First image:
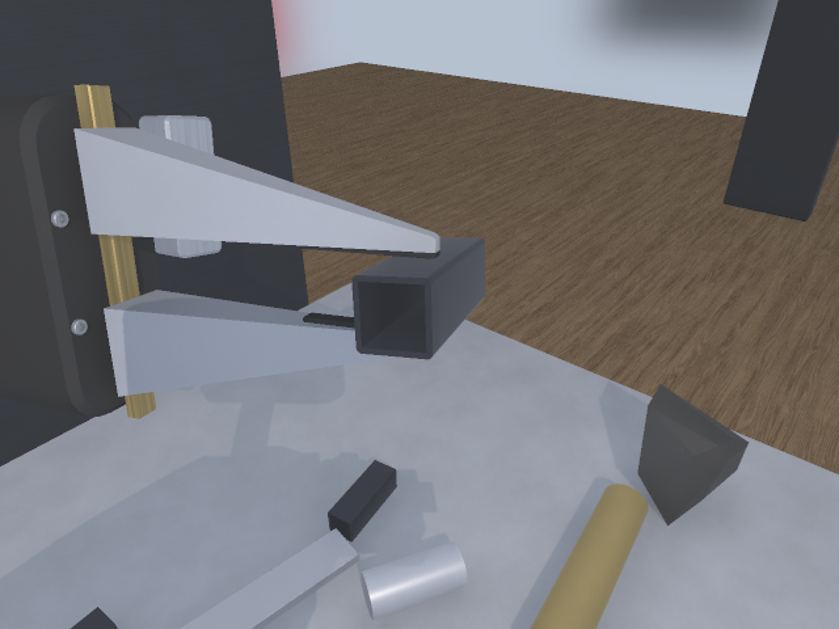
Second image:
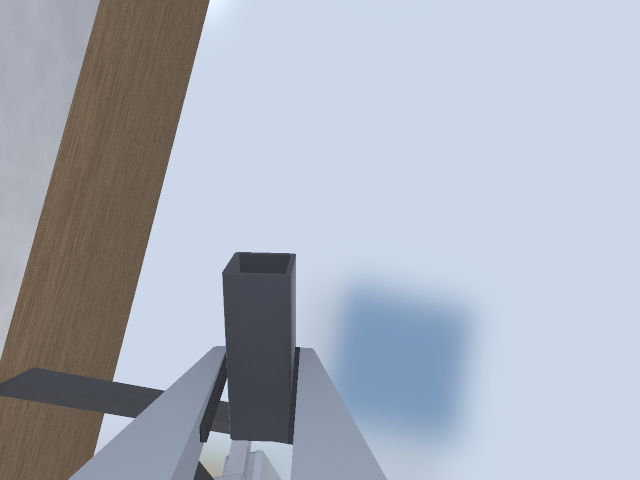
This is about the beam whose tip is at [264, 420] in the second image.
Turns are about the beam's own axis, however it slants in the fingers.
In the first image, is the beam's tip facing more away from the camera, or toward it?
Toward
